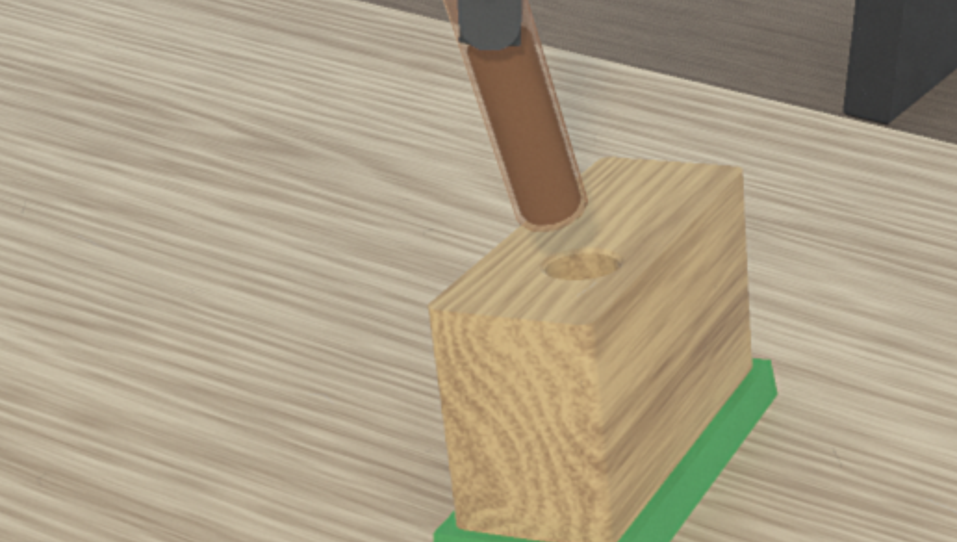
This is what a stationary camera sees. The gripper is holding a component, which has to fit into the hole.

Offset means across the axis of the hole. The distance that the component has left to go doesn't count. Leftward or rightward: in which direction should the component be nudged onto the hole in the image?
Rightward

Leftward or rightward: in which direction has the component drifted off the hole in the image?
Leftward

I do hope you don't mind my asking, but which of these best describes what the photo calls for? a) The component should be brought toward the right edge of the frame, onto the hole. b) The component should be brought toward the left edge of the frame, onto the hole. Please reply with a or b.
a

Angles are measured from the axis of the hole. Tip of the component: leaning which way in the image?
Right

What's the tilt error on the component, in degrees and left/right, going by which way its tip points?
10° right

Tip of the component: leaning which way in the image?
Right

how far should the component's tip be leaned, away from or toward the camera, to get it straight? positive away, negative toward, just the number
-12°

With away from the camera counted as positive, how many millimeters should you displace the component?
31.3 mm
